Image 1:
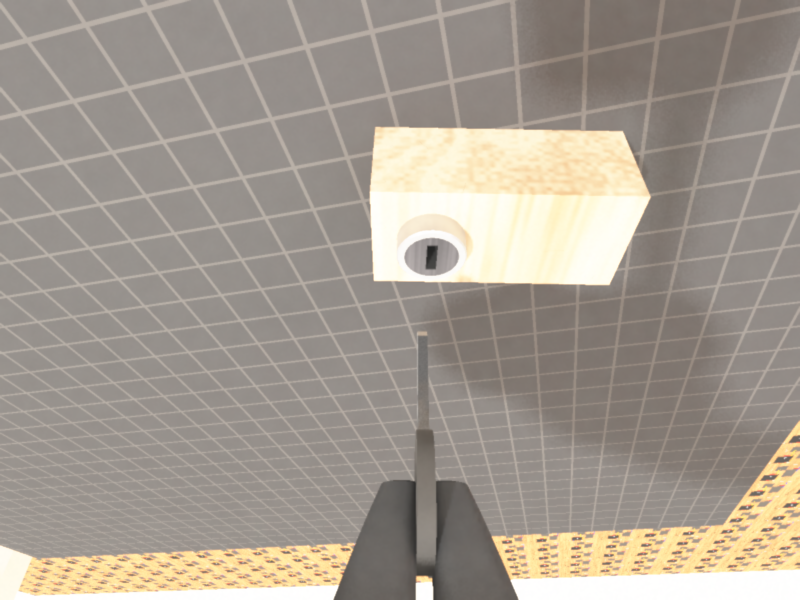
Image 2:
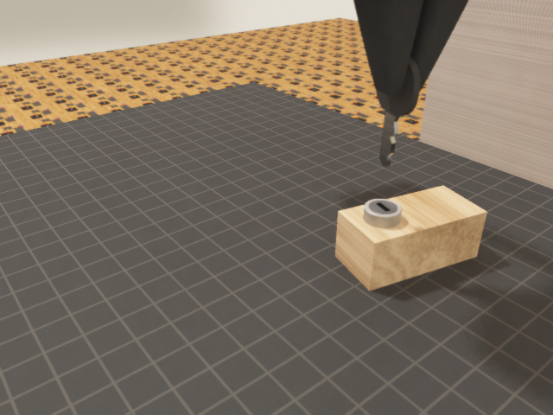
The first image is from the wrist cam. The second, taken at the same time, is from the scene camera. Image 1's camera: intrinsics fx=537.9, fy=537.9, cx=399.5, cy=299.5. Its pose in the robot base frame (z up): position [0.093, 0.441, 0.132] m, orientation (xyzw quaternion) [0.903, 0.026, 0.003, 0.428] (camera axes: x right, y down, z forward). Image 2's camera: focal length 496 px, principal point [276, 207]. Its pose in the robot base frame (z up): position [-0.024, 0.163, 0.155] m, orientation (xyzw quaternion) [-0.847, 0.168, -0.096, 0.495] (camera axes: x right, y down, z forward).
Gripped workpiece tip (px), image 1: [421, 334]
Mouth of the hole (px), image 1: [431, 257]
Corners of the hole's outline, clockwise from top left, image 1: [427, 245], [438, 245], [435, 269], [425, 269]
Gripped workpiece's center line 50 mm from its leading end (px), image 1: [424, 568]
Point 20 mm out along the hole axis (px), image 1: [433, 318]
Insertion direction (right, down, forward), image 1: [0.02, -0.77, 0.63]
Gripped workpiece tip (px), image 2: [385, 166]
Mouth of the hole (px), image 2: [383, 207]
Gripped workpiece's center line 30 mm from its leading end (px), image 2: [394, 103]
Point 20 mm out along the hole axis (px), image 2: [387, 170]
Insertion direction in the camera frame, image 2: [0.00, 0.87, 0.49]
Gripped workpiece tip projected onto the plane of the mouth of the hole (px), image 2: [380, 209]
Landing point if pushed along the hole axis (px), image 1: [421, 262]
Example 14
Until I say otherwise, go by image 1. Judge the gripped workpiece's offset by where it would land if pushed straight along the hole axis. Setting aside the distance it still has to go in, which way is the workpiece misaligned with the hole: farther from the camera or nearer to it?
Farther
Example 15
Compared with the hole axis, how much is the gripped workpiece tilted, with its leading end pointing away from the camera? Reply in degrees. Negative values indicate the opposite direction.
-2
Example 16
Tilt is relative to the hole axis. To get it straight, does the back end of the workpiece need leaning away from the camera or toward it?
Toward the camera
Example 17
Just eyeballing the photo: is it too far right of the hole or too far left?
It's too far left.
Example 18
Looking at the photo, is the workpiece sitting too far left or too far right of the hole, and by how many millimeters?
Too far left, 2.8 mm
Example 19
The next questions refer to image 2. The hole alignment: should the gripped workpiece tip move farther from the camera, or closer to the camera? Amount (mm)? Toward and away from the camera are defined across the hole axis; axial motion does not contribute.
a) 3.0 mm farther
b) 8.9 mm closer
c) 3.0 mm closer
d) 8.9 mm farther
a
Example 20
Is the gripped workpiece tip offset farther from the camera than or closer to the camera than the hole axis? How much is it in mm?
Closer, 3.0 mm
